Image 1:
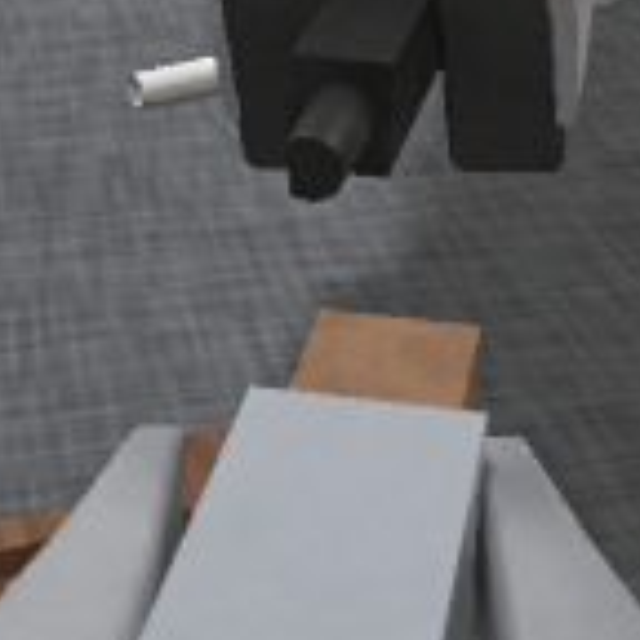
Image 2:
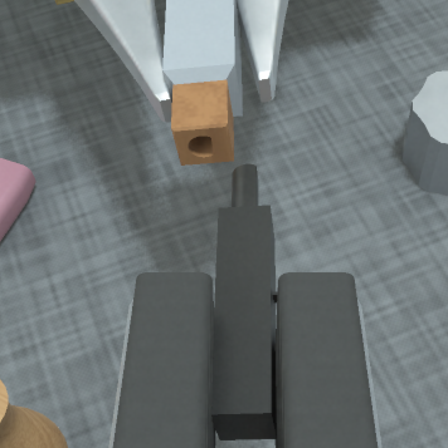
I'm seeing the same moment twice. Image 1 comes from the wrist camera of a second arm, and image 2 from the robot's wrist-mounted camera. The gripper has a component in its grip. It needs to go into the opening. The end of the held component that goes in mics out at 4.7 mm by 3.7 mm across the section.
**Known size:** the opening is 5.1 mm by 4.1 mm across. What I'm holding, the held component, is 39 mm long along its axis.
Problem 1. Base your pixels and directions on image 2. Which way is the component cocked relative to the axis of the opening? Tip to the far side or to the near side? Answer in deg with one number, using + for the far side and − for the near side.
0
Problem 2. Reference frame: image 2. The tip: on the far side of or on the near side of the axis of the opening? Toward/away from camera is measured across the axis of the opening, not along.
Near side
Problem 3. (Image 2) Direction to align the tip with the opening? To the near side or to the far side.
Far side
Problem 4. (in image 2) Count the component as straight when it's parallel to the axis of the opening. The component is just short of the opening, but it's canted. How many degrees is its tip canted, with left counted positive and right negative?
-2°
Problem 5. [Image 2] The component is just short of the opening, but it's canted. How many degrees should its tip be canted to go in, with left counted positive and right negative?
+2°
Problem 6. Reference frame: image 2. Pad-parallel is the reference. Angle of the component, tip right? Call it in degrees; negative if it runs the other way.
1
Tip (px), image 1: (308, 169)
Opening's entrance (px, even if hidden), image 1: (397, 383)
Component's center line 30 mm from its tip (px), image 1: (395, 18)
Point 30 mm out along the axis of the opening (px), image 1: (458, 177)
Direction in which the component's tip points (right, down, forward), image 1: [-0.21, 0.39, -0.90]
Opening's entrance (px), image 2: (203, 146)
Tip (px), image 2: (248, 174)
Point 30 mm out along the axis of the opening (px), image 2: (201, 305)
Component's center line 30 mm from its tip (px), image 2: (245, 360)
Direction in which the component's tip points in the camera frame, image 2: [0.01, -0.85, 0.53]
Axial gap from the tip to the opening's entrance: 12.7 mm
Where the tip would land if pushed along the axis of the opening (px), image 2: (246, 110)
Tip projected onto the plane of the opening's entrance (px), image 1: (266, 257)
